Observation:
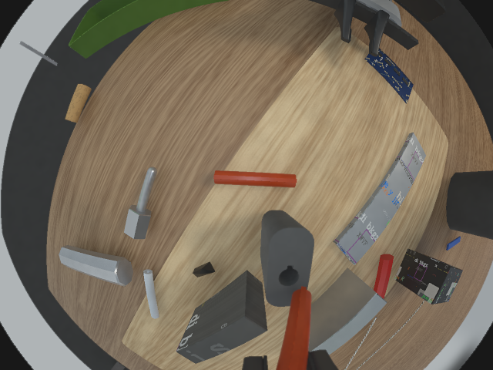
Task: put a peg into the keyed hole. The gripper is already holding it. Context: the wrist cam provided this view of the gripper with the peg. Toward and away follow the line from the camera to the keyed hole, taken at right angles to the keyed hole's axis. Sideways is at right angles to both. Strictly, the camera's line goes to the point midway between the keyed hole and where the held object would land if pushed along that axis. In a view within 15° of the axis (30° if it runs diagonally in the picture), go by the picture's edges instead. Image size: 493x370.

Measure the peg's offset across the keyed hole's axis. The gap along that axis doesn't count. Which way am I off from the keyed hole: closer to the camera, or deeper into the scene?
Deeper into the scene.

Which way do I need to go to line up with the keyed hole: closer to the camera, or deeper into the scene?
Closer to the camera.

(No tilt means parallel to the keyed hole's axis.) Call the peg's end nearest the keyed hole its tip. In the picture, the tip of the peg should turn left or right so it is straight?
left

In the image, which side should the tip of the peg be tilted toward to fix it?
Left

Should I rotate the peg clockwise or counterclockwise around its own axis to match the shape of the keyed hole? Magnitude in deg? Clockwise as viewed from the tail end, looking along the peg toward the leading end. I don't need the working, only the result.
0 degrees
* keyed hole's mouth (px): [288, 277]
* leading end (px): [301, 296]
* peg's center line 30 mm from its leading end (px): [294, 350]
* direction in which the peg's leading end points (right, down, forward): [0.31, -0.10, 0.94]
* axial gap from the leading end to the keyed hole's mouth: 2 mm
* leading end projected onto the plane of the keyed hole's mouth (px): [300, 293]
